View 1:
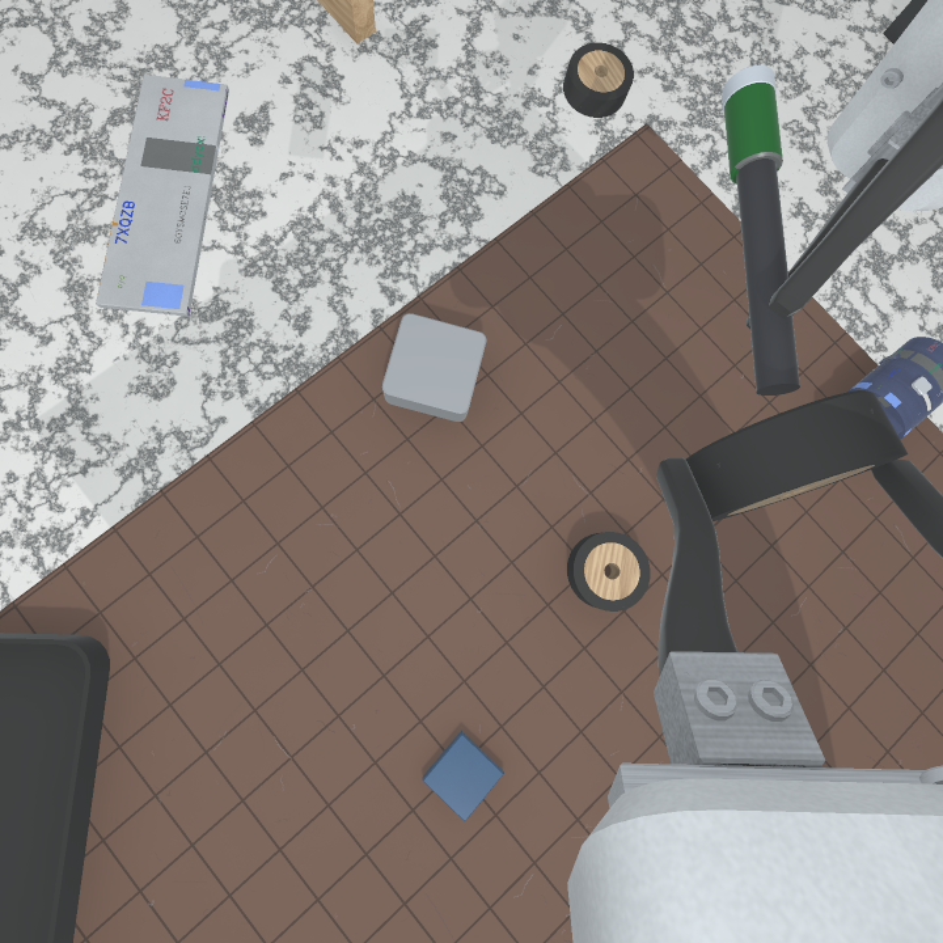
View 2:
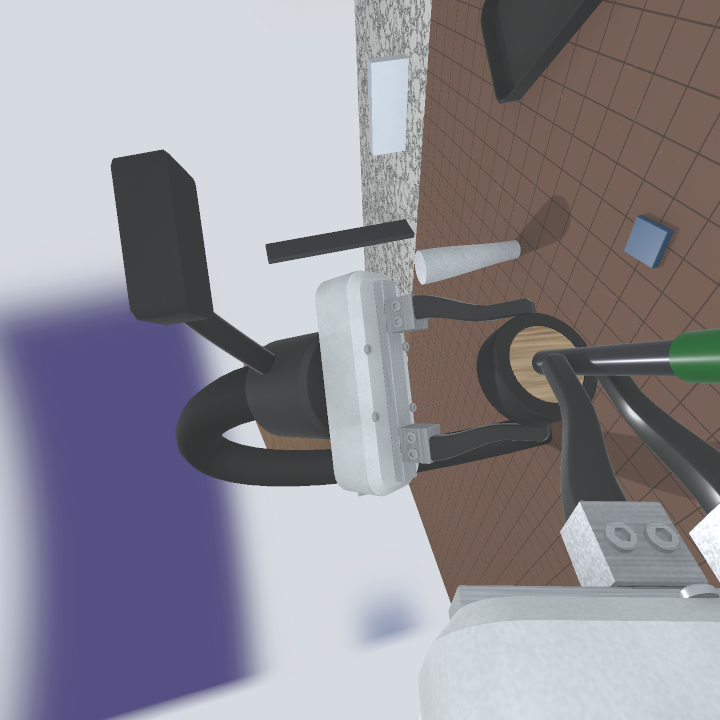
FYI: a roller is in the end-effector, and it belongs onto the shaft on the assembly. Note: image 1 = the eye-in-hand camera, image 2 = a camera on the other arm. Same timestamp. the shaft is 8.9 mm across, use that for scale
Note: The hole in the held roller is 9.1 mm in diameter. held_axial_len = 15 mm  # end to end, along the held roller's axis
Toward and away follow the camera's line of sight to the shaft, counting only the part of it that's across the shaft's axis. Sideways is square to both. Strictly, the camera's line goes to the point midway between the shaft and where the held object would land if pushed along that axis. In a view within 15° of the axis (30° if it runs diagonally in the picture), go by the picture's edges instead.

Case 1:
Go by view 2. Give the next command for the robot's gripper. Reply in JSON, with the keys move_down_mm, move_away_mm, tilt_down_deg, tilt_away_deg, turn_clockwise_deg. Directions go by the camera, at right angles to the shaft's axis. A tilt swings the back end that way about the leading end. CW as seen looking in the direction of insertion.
{"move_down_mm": -0.1, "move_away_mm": -7.1, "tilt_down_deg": -18, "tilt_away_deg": 4, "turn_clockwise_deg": 0}
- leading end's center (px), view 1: (768, 433)
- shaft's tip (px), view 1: (777, 389)
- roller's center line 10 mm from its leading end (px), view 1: (787, 471)
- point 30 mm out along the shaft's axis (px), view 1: (790, 519)
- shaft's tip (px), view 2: (543, 362)
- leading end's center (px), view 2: (547, 362)
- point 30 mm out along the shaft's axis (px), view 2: (503, 364)
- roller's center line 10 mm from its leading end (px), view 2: (532, 371)
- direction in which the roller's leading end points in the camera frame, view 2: [0.18, -0.35, -0.92]
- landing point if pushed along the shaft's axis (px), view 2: (561, 362)
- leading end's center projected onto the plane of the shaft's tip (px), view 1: (765, 399)
